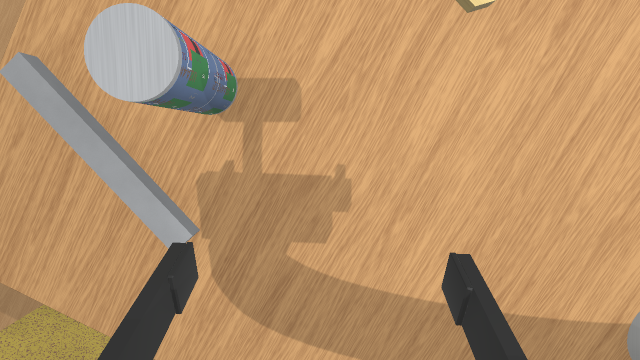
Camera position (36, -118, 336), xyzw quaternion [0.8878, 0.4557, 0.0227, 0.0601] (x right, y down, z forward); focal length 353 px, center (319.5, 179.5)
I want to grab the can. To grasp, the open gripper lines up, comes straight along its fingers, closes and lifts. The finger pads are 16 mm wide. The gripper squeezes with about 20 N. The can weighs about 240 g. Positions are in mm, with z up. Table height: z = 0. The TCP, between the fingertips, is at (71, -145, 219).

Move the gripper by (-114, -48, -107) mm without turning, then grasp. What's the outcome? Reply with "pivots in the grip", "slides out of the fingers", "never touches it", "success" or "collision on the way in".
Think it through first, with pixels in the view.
Open fingertips: (85, 99) and (222, 104)
Their height above the table: 112 mm
Way in: clear.
The fingers overlap it by 21 mm from their tips.
They meet a corner or a slope.
That's too steep for friction to hold.
Answer: slides out of the fingers

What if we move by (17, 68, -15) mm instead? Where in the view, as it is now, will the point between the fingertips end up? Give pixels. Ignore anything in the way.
(493, 185)
